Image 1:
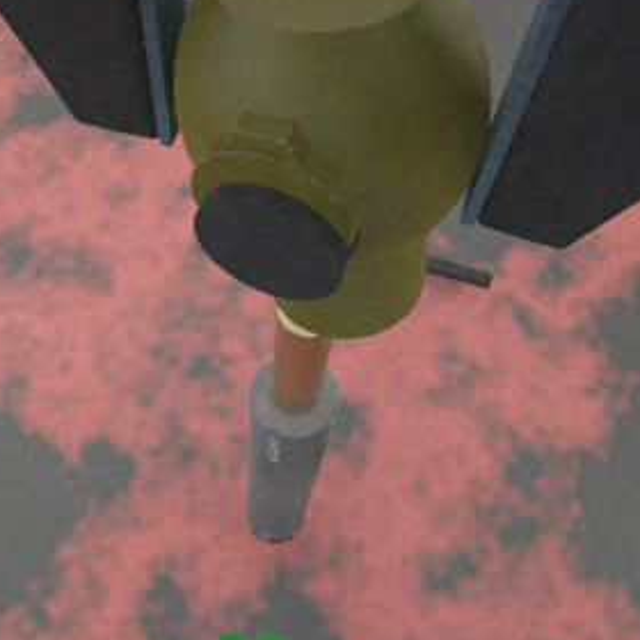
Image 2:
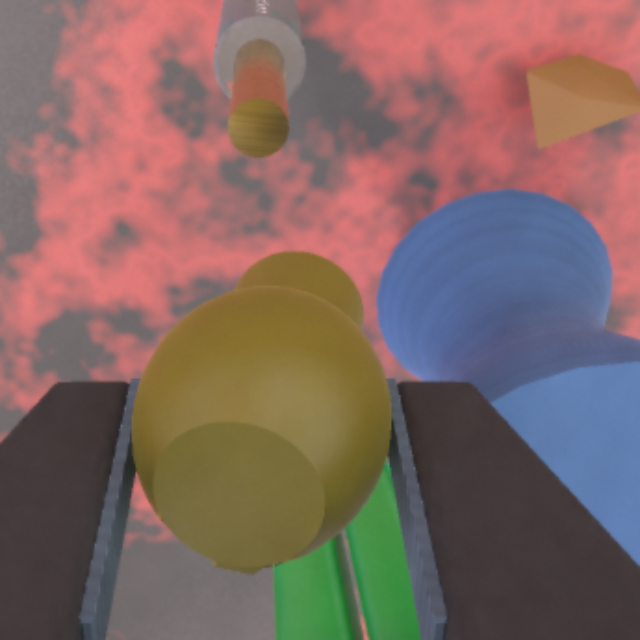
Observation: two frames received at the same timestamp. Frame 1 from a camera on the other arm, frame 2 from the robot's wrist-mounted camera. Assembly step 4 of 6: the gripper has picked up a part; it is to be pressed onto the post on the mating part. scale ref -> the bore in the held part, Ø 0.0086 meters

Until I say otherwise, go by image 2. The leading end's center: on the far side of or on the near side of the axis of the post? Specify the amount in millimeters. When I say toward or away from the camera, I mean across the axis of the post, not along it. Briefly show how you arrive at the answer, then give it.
Image 2: leading end at (297, 312), post at (258, 128)
Image 1: leading end at (346, 274), post at (308, 308)
Let g be the gap along the axis, d the offset away from image 2's camera, and s the offset to the right in image 2
s ≈ 4.0 mm
In image 2 it looks 19.3 mm out along the axis: 0.32 g + 0.95 d - 0.05 s = 19.3
In image 1 it looks 3.7 mm out along the axis: 0.45 g - 0.89 d - 0.09 s = 3.7
Solving: g = 29.8 mm, d = 10.5 mm
Answer: far side, 10.5 mm
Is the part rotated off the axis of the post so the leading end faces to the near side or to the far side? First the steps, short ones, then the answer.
If it were straight, the part would be seen about 30° from end-on
It's seen about 26° from end-on
Its rear end leans 30 - 26 = 4° to the near side, so its leading end points to the far side
Answer: far side
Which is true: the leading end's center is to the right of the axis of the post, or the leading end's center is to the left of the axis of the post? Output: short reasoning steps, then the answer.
Leading end at (297, 312), post at (258, 128)
Gap along the axis ≈ 30.0 mm
Pushed straight on, it lands at (290, 202)
Its miss has a component of 30.1 px right
Scale that way ≈ 7.54 px/mm
Offset = 30.1 / 7.54 = 4.0 mm
Answer: right
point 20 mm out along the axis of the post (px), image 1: (321, 227)
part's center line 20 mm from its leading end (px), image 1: (335, 119)
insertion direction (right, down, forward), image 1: [-0.01, 0.26, 0.97]
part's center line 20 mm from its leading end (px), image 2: (267, 406)
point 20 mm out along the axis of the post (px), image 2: (257, 187)
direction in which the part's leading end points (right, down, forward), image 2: [0.17, -0.43, 0.89]
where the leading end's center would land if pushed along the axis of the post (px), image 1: (320, 389)
